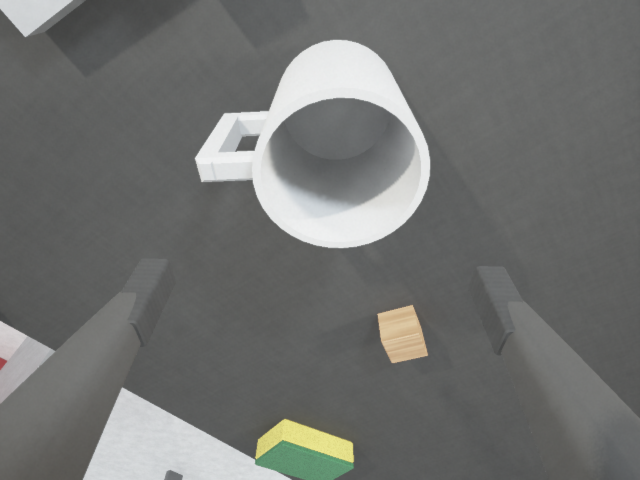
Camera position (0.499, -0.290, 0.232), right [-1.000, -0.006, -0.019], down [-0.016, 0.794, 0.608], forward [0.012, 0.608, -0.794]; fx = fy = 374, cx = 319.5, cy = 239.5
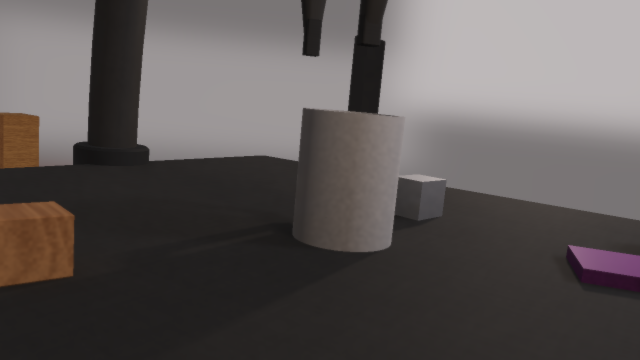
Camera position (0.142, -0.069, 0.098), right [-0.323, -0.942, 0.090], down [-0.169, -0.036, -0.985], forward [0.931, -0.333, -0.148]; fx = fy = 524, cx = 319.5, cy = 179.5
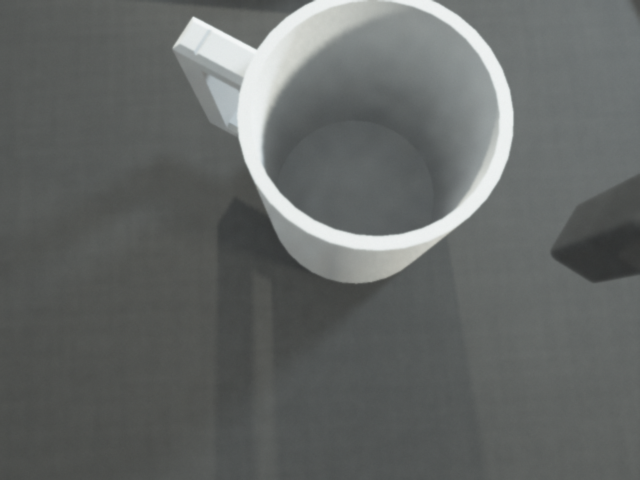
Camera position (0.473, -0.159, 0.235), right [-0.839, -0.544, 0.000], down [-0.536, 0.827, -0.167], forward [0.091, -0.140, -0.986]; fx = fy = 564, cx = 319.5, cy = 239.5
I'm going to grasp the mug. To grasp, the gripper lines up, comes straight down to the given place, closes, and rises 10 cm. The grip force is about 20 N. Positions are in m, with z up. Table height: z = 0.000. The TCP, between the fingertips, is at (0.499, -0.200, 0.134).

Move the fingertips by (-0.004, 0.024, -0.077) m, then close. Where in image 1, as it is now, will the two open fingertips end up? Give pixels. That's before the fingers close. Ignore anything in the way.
(236, 210) and (426, 215)

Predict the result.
It slips out as the fingers close.

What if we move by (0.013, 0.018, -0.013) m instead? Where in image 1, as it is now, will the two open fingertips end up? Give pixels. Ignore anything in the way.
(163, 281) and (419, 287)

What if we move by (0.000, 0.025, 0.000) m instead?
(187, 318) and (453, 325)

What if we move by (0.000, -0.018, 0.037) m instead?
(108, 317) and (533, 327)

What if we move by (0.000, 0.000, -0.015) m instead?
(185, 245) and (458, 251)

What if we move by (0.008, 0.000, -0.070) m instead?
(203, 177) and (412, 182)

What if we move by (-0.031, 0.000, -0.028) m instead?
(268, 226) and (524, 232)

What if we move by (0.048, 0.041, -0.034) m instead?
(119, 284) and (332, 289)

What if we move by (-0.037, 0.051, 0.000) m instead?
(283, 358) and (526, 364)
